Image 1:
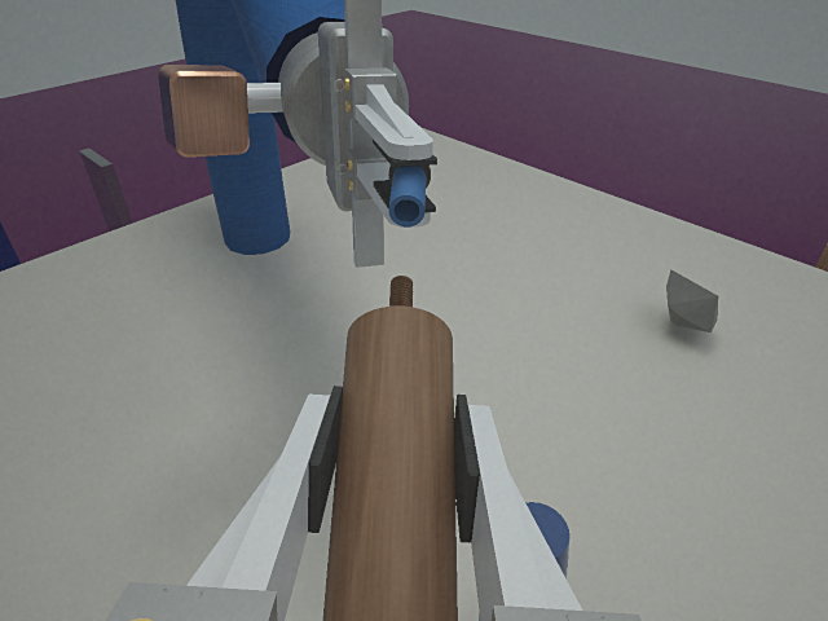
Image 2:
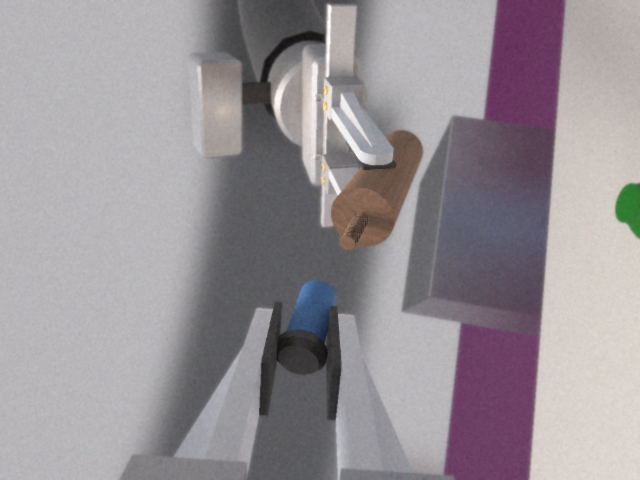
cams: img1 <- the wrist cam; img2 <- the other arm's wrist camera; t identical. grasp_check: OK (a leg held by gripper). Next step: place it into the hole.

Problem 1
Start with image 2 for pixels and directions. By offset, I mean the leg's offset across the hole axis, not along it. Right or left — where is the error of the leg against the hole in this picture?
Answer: Right

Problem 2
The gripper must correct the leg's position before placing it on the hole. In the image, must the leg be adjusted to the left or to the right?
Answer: To the left

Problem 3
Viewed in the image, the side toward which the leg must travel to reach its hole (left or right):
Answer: Left

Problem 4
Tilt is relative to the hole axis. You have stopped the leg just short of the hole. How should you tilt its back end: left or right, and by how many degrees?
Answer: Left, 9°

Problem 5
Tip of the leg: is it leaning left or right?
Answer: Left.
